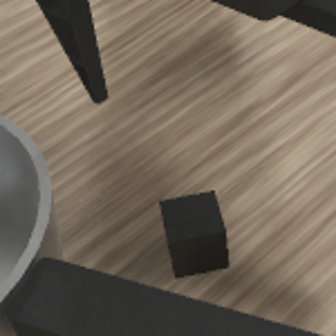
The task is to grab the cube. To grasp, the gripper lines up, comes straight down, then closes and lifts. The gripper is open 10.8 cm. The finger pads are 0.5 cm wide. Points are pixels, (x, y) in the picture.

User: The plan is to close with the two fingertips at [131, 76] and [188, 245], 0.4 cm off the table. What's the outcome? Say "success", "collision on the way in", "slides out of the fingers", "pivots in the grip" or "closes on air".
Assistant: collision on the way in
